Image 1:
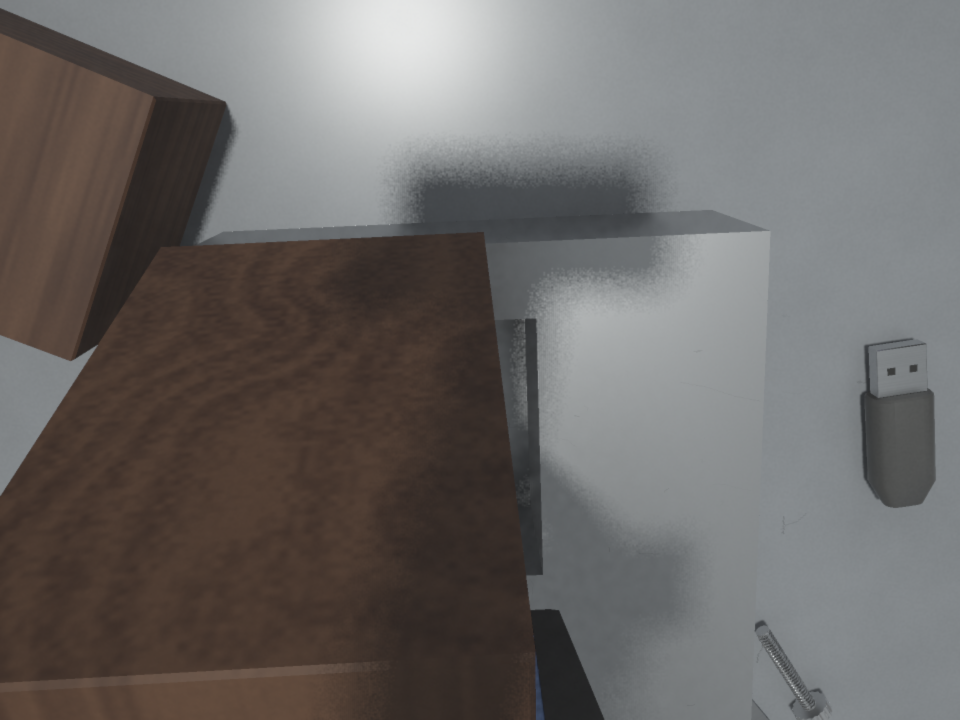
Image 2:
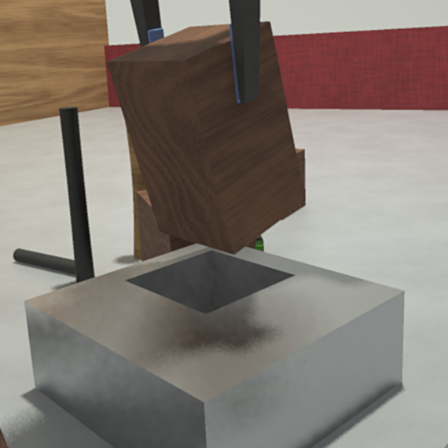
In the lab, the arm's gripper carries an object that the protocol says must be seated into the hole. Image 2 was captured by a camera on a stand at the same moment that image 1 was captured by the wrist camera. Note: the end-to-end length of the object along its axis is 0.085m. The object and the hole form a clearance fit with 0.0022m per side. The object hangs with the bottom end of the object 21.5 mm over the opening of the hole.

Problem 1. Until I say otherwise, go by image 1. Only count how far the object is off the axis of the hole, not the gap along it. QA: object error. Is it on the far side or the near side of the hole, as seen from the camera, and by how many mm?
Near side, 19.9 mm
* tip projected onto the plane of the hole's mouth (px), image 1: (354, 345)
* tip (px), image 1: (340, 375)
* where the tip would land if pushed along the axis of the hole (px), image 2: (233, 260)
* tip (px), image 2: (231, 217)
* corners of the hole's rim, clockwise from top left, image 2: (124, 280), (211, 250), (295, 275), (206, 314)

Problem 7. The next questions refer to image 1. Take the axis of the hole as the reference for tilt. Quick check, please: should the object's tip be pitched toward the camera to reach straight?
No

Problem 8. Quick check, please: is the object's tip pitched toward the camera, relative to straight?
Yes

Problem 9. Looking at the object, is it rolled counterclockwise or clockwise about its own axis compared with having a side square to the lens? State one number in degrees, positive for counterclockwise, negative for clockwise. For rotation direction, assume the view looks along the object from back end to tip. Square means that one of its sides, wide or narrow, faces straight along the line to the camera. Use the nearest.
14
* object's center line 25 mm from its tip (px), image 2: (219, 170)
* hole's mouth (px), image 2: (209, 277)
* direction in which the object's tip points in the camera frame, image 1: [-0.04, -0.50, 0.86]
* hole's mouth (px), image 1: (403, 458)
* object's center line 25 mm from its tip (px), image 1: (326, 463)

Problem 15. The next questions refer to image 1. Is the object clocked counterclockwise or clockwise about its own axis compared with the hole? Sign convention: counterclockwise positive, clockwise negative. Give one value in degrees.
0
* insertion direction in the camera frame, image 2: [0.05, 0.97, 0.23]

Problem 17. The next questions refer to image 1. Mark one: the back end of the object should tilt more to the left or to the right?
left

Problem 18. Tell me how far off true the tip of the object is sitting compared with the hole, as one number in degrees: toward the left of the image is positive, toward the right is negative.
5°

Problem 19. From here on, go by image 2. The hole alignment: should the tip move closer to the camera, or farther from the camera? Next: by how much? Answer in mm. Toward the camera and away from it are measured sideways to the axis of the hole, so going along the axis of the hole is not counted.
22.0 mm closer
